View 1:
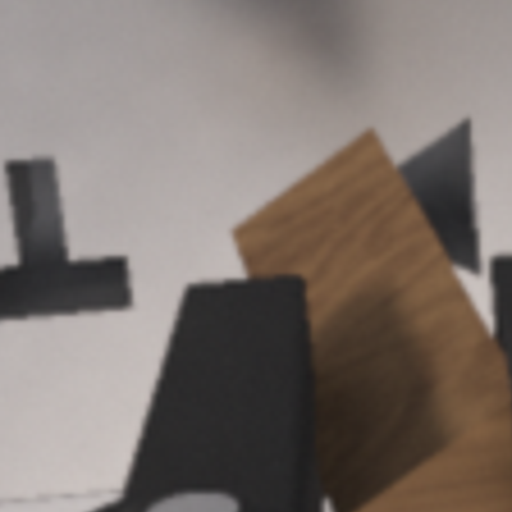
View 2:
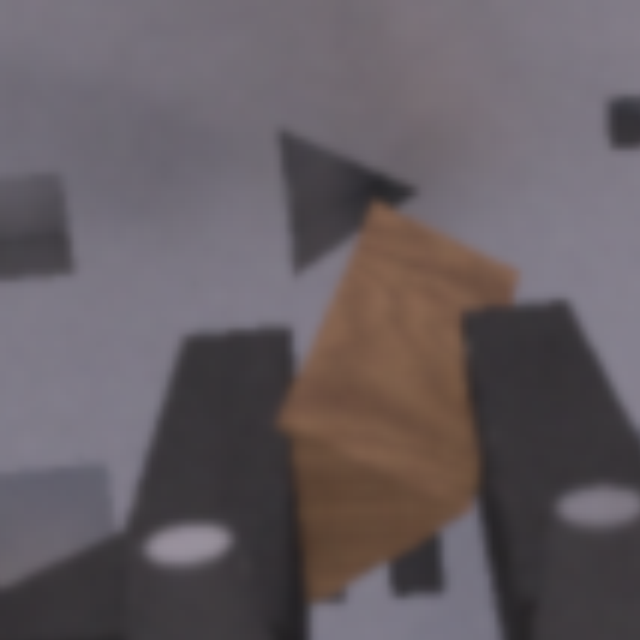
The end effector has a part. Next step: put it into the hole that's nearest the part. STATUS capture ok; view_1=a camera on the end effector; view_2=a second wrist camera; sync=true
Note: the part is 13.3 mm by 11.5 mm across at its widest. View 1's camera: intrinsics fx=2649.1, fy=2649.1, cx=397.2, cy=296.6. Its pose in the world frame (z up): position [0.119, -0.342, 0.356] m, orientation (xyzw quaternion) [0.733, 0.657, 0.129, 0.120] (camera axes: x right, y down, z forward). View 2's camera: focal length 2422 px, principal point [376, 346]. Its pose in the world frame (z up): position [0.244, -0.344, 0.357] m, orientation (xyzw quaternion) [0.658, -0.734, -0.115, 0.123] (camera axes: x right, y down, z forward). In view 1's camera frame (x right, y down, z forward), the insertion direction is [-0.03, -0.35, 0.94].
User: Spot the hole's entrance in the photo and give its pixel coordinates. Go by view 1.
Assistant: [427, 202]
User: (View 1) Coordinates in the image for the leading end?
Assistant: [330, 216]
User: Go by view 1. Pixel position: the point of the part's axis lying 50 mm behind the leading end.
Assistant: [460, 491]
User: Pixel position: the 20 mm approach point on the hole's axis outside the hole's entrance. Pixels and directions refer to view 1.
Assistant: [438, 287]
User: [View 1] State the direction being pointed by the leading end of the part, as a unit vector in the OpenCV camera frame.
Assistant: [-0.18, -0.35, 0.92]
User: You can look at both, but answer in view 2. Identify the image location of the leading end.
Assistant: [427, 275]
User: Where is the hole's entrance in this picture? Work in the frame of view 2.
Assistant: [330, 199]
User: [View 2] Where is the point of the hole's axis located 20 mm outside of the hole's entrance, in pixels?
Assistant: [333, 268]
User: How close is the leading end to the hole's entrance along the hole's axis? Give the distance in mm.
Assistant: 12.5 mm
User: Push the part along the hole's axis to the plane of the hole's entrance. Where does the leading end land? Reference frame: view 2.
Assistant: [420, 232]
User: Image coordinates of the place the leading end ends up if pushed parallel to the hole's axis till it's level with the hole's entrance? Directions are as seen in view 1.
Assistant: [329, 167]
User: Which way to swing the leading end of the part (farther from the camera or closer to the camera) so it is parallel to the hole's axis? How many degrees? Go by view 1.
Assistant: farther, 1 deg
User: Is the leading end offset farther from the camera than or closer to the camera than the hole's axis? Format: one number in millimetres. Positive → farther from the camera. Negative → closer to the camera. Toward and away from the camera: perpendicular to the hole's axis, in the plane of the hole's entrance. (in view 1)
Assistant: -3.7
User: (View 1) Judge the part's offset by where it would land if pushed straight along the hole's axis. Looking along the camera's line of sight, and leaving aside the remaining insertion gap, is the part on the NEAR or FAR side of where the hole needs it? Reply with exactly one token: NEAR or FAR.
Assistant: NEAR
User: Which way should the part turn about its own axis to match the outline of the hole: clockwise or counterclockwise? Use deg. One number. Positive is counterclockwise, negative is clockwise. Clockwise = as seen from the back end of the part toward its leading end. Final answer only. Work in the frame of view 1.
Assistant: 0
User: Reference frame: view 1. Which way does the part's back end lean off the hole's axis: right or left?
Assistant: right
